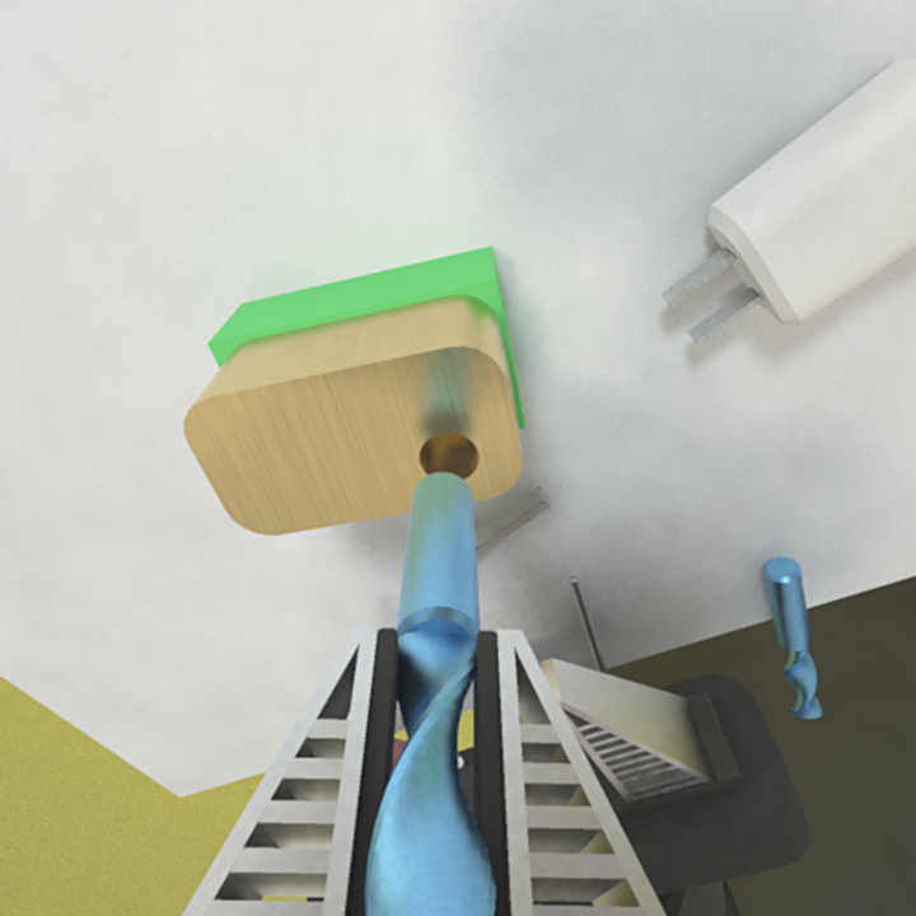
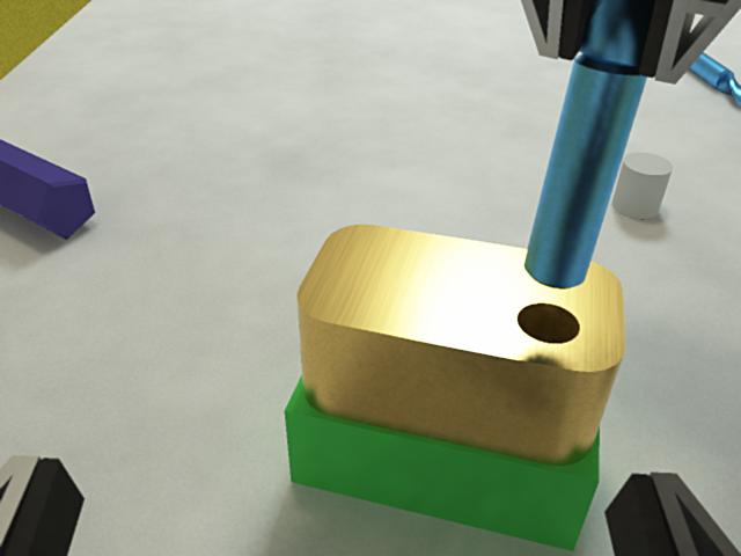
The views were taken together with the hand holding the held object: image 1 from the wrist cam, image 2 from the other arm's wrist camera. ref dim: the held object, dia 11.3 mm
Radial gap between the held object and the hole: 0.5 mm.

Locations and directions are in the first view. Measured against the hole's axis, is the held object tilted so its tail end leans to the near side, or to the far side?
near side

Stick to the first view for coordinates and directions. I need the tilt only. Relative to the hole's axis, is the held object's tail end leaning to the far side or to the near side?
near side

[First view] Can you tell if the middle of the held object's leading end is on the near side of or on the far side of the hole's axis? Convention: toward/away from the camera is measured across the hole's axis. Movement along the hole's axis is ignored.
far side

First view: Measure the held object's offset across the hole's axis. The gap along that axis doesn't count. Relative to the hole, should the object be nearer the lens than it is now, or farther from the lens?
Nearer

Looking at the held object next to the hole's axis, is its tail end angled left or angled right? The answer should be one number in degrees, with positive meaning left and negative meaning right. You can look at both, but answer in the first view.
-1

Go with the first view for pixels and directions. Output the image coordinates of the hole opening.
(449, 458)

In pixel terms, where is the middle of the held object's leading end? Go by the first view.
(442, 496)

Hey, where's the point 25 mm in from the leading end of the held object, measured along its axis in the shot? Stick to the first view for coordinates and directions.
(440, 578)

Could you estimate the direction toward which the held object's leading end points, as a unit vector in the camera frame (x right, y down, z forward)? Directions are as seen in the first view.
[-0.01, -0.44, 0.90]

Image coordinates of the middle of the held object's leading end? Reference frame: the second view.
(552, 276)

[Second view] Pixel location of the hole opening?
(547, 322)

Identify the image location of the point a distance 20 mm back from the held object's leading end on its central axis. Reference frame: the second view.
(580, 174)

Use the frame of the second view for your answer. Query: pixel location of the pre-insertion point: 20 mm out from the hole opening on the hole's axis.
(568, 237)

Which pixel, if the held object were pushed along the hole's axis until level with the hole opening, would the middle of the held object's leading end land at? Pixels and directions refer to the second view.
(541, 323)

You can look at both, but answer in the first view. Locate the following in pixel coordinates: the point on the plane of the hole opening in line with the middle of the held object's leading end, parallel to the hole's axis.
(444, 461)
